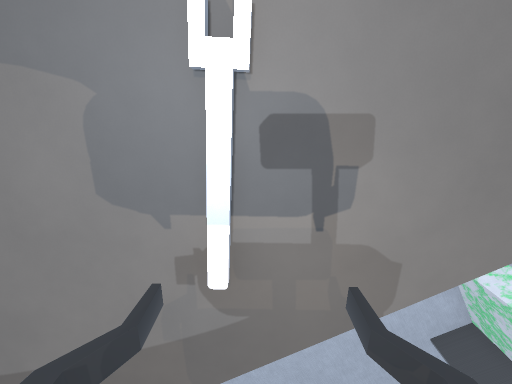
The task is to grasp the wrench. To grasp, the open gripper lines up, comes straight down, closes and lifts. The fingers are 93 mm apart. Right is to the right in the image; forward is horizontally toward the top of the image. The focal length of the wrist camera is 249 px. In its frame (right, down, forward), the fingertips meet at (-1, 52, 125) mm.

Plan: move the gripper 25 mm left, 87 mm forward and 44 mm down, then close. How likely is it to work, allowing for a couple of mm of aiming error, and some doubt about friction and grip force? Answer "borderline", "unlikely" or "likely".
likely

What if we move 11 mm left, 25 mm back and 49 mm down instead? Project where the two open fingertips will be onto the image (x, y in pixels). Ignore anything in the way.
(175, 275) and (304, 278)
